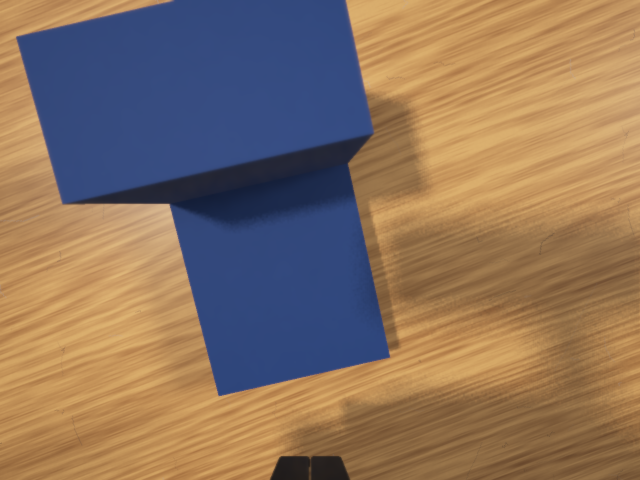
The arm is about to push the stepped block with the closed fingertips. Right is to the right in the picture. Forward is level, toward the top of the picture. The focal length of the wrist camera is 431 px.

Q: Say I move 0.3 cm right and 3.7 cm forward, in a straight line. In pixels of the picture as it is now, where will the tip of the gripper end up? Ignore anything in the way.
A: (324, 313)

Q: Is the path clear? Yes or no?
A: Yes

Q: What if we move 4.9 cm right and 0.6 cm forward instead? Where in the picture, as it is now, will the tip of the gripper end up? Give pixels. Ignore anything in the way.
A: (520, 441)

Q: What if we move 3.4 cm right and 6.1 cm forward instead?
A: (461, 207)

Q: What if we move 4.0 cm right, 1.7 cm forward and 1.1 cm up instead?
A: (502, 422)

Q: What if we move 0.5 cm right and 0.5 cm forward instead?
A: (329, 448)

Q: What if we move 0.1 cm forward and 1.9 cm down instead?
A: (310, 420)

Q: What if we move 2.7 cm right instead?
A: (423, 466)
